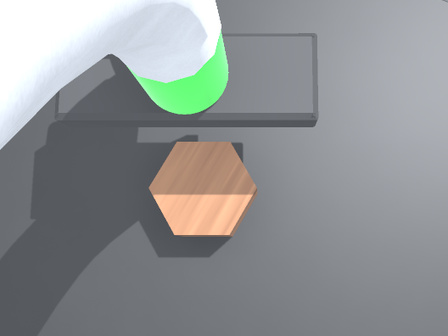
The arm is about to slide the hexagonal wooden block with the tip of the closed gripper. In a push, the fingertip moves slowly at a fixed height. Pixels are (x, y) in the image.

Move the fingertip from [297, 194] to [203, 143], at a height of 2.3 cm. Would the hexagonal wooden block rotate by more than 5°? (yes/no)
yes
